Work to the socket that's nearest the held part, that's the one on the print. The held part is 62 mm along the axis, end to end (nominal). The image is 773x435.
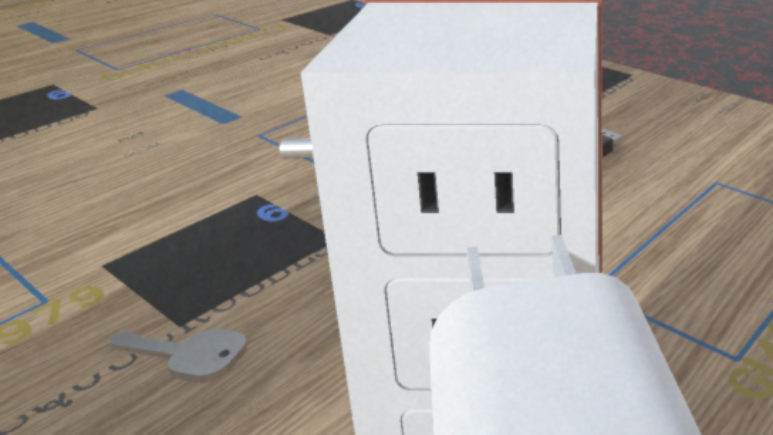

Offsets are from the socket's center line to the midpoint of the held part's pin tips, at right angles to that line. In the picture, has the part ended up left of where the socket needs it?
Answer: No

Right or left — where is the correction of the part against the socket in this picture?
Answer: Left

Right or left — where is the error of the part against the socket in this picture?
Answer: Right

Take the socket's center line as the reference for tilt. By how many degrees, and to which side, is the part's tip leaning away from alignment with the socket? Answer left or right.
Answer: 13 degrees, left

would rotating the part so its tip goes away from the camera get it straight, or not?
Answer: no

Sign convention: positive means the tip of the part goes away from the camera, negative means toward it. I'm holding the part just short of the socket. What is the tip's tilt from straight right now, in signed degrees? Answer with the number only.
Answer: 7
